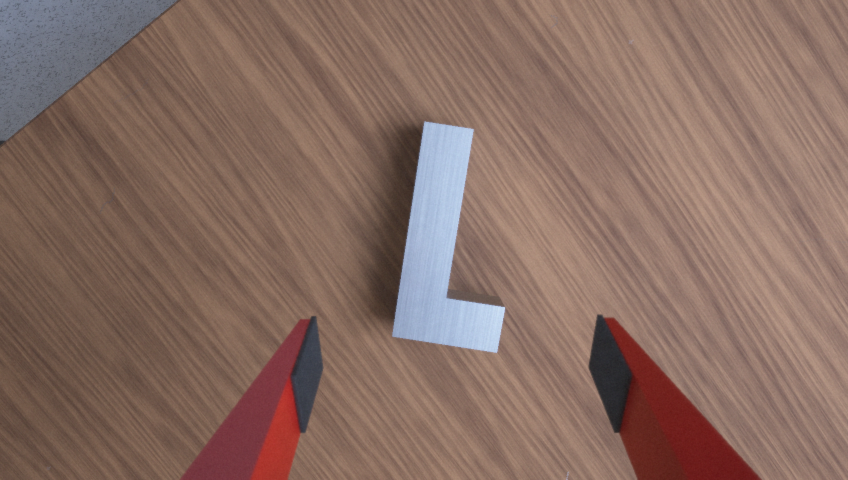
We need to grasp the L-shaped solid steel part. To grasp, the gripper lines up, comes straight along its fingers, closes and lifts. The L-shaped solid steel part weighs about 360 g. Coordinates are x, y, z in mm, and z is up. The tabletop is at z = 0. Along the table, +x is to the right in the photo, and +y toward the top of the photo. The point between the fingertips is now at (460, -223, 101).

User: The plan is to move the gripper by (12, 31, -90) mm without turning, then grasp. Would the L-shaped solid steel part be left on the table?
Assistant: No

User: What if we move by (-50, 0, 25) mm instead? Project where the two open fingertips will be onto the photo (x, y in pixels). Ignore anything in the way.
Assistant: (70, 377) and (396, 376)

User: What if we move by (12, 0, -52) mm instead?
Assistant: (382, 296) and (581, 295)

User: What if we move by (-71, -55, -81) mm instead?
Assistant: (203, 401) and (368, 400)

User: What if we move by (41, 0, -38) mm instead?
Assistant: (462, 307) and (678, 306)

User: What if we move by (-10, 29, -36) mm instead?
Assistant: (313, 223) and (532, 221)

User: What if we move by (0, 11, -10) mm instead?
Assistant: (326, 294) and (583, 292)

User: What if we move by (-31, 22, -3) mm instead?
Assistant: (208, 259) and (476, 257)

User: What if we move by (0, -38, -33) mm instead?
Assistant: (344, 417) and (557, 416)
